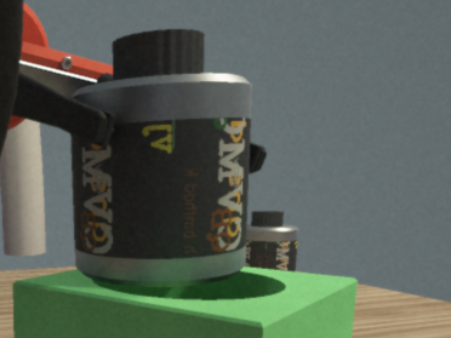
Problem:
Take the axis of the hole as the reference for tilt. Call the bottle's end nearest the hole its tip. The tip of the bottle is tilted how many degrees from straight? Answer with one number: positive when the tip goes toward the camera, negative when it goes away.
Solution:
-3°

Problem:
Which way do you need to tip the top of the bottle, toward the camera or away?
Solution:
away

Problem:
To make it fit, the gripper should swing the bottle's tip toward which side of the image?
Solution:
Left

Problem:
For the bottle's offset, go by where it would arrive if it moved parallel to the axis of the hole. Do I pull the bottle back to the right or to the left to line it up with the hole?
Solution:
right

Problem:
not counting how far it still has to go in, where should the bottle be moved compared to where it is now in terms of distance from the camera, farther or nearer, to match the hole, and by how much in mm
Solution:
nearer, 7.2 mm

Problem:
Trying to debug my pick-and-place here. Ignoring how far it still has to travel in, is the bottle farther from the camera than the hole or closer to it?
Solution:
Farther
